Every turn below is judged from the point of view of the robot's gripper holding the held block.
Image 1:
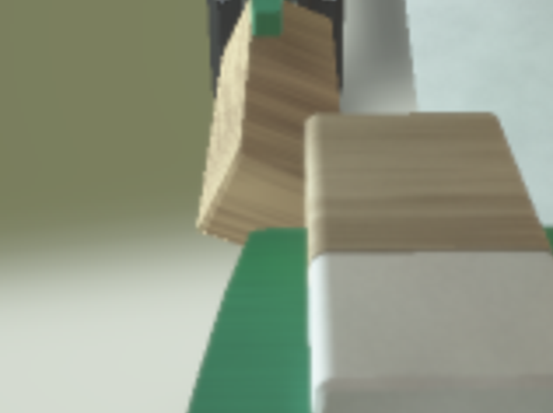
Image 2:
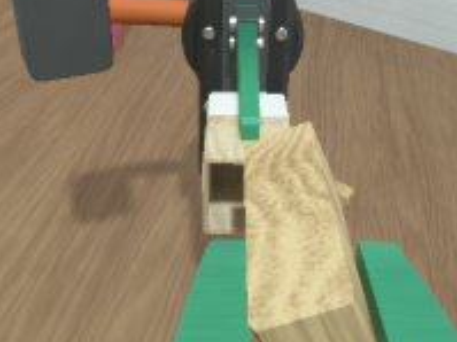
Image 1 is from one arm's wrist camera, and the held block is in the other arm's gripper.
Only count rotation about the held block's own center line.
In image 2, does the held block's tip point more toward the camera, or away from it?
Away

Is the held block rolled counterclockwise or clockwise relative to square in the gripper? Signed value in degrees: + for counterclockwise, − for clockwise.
24
